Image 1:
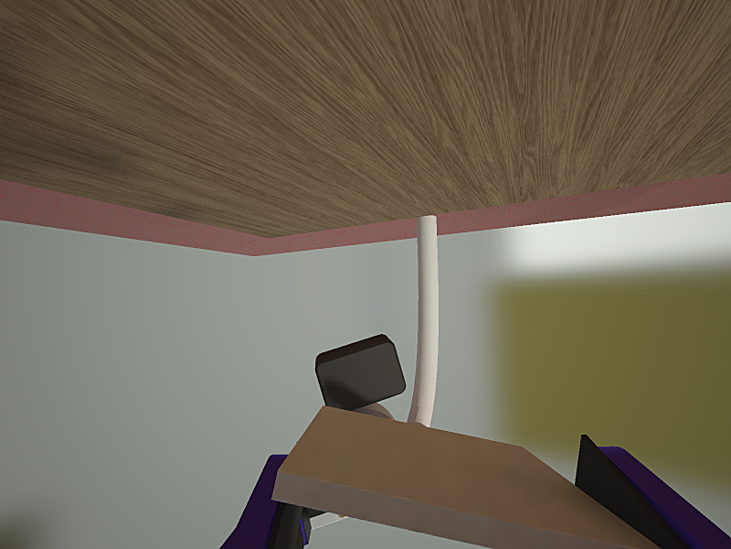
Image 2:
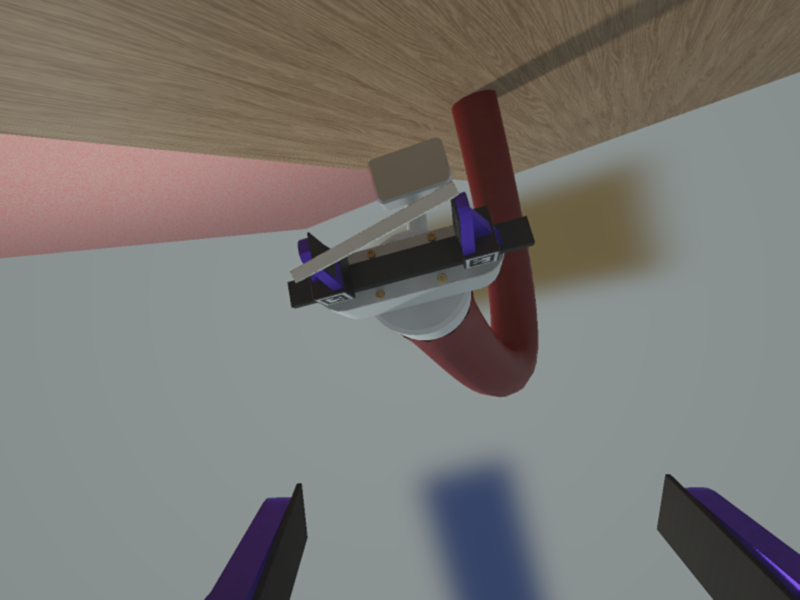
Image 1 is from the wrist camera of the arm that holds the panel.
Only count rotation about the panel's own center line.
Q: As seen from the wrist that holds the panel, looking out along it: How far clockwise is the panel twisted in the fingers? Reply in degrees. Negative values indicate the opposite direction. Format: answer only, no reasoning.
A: 12
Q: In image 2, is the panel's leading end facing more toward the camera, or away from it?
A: Toward
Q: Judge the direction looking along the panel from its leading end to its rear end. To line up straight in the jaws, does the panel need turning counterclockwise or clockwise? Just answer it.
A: Clockwise
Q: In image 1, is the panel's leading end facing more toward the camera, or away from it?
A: Away
